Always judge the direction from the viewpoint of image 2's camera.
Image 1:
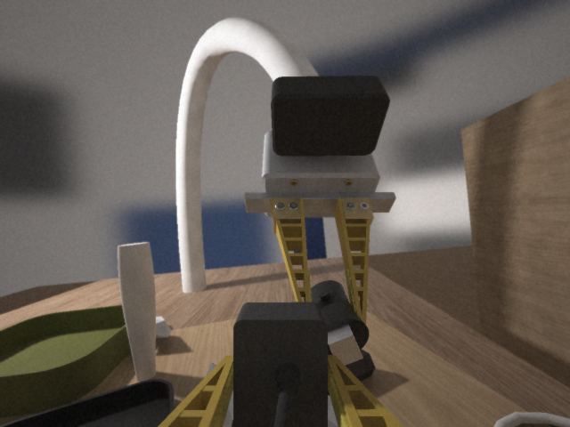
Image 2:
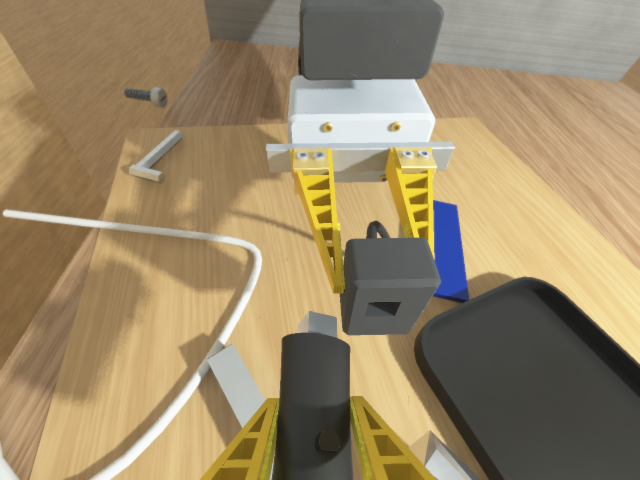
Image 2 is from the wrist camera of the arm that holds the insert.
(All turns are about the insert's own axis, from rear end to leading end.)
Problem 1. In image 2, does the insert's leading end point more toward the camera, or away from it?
Away

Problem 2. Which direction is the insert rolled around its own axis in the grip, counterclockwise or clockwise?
Clockwise
